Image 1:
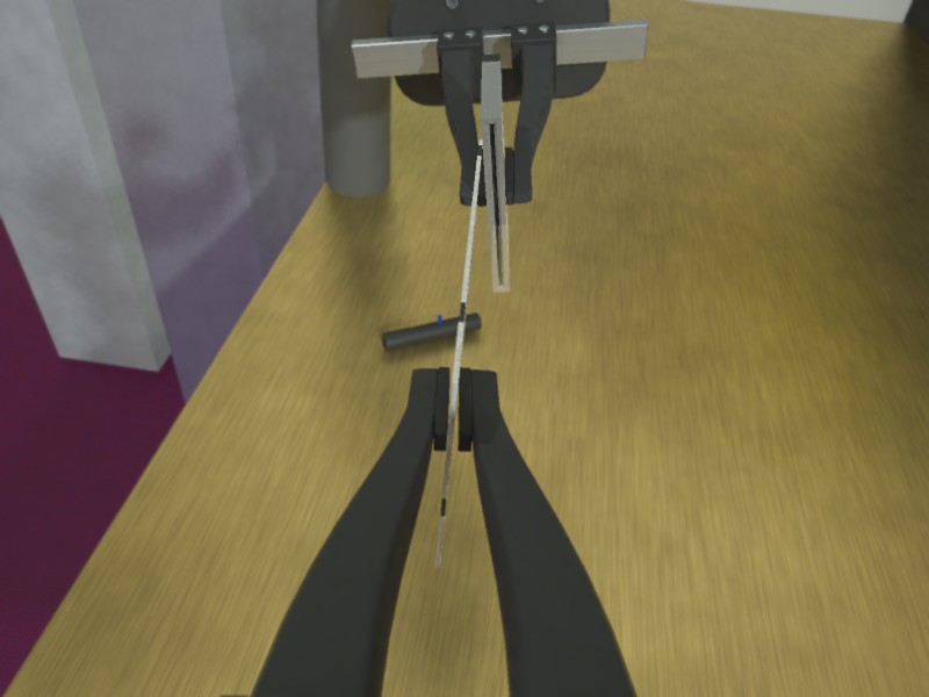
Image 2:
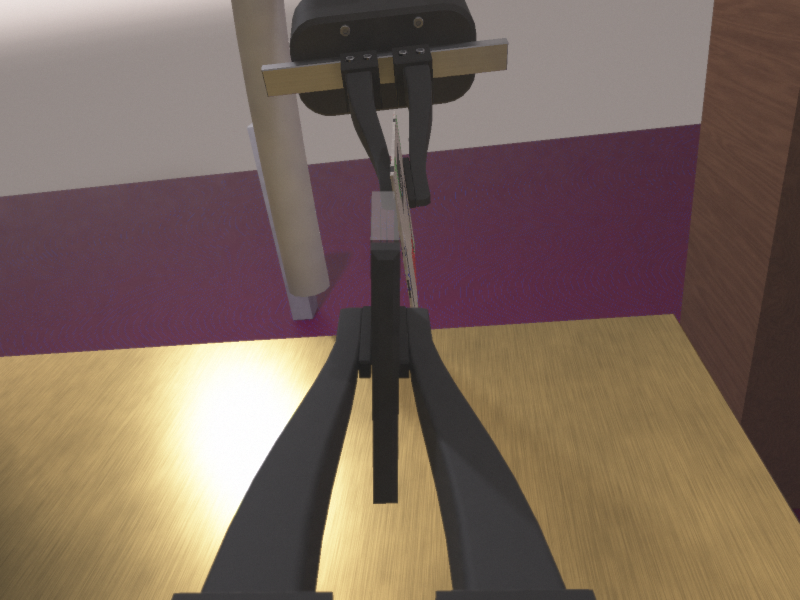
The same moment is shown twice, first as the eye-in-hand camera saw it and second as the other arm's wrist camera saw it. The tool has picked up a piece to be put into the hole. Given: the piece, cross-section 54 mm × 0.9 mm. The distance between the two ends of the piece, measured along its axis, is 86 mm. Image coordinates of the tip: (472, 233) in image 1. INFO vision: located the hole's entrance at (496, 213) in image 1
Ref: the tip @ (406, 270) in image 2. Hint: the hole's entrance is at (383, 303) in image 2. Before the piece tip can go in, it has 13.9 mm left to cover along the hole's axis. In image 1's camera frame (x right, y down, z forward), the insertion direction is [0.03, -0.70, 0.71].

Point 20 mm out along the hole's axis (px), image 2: (382, 273)
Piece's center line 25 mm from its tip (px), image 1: (466, 288)
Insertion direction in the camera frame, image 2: [0.03, 0.42, -0.91]
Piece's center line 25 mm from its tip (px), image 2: (405, 236)
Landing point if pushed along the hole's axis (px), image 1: (473, 204)
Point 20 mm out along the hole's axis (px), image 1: (496, 255)
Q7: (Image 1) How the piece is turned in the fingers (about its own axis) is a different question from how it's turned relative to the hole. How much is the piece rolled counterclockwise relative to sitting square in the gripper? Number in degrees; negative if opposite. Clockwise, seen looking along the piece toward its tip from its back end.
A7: -3
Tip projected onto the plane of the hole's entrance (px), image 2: (408, 290)
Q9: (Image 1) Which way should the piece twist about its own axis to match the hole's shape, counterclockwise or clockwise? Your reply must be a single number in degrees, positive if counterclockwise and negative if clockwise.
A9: 9
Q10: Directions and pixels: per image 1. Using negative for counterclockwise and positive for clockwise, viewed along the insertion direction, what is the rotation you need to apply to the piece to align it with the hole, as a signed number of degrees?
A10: -9°
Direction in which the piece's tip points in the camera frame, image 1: [0.07, -0.66, 0.74]
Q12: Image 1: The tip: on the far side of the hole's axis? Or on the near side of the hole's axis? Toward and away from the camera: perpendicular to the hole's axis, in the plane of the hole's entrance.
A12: Near side
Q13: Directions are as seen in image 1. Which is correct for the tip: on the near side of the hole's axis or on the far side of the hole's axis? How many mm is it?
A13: Near side, 3.0 mm
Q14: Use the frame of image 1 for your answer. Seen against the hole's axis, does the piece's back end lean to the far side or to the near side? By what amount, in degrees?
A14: Near side, 3°
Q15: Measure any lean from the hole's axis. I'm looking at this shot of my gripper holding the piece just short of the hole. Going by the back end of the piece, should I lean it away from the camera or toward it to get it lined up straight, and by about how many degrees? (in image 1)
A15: Away from the camera, 3°
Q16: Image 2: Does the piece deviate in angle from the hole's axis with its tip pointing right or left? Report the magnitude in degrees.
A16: Left, 2°
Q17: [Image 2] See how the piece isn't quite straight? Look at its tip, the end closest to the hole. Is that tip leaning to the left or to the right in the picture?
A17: Left
